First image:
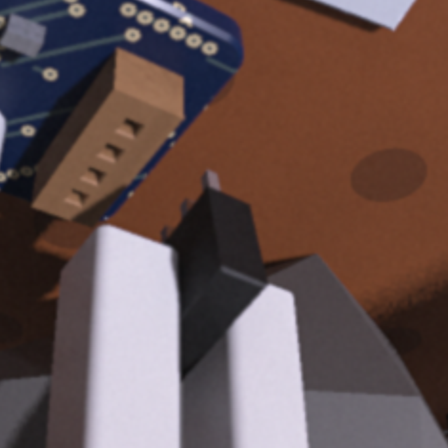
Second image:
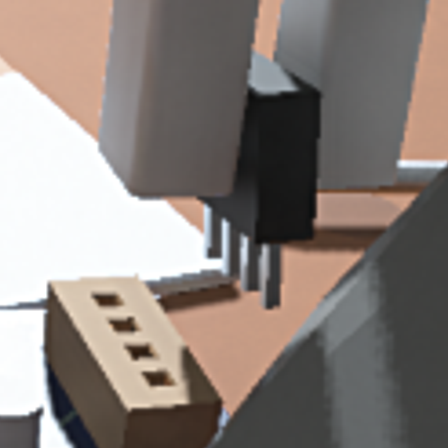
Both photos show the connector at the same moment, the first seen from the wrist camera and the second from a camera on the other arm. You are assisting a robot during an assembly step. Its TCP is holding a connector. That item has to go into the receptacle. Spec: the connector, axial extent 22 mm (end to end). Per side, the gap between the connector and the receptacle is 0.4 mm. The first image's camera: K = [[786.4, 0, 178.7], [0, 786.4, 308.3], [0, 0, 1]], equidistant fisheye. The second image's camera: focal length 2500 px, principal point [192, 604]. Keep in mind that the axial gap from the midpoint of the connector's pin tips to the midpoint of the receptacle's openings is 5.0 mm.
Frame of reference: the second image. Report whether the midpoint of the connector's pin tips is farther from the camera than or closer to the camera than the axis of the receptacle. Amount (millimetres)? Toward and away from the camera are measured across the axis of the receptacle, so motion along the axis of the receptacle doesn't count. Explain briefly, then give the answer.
The second image: leading end at [240, 281], receptacle at [132, 338]
The first image: leading end at [177, 217], receptacle at [102, 164]
Let g be the gap along the axis, d the offset away from the second image's camera, and s the offset to the right in the second image
s ≈ 9.7 mm
In the second image it looks 6.8 mm out along the axis: 0.87 g + 0.49 d - 0.01 s = 6.8
In the first image it looks 6.1 mm out along the axis: 0.72 g - 0.46 d + 0.51 s = 6.1
Solving: g = 5.0 mm, d = 5.3 mm
=> 5.3 mm farther
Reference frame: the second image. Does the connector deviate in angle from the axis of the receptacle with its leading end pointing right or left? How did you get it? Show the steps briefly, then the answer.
Leading end at [240, 281]
10 mm back along its center line: [243, 182]
If it were straight, that would be at [254, 189]
The difference has a component of 11.2 px left
At about 10.39 px/mm, that's 11.2 / 10.39 = 1.1 mm
Its back end leans asin(1.1 / 10) = 6° that way, so its leading end points right
=> Right
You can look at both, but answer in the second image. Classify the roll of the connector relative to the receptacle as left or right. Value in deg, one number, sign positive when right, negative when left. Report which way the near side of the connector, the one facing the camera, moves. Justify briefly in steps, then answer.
Across its leading end, its midline runs from [233, 282] to [247, 280]
Matched to the receptacle, that would run from [233, 282] to [247, 280]
So it's rolled about 0°
=> 0
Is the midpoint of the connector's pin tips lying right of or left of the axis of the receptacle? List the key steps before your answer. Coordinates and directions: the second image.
Leading end at [240, 281], receptacle at [132, 338]
Gap along the axis ≈ 5.0 mm
Pushed straight in, it lands at [233, 325]
Its miss has a component of 98.3 px right
Scale that way ≈ 10.15 px/mm
Offset = 98.3 / 10.15 = 9.7 mm
=> Right
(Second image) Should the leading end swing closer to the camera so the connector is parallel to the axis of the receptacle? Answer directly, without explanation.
No
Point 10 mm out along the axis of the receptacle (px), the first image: [97, 223]
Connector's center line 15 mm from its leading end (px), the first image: [187, 297]
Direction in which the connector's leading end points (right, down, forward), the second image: [-0.02, 0.90, 0.44]
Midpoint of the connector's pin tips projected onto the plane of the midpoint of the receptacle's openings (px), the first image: [177, 189]
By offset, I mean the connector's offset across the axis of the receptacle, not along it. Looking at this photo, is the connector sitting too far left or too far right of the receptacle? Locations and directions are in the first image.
It's sitting too far right.
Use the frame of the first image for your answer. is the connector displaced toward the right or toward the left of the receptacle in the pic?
toward the right
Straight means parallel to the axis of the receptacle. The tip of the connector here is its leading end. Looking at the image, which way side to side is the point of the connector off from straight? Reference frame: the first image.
Left
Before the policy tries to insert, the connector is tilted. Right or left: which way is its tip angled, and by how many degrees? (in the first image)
Left, 3 degrees
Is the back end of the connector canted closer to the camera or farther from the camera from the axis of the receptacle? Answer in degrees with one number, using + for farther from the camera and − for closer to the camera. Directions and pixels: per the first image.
-11
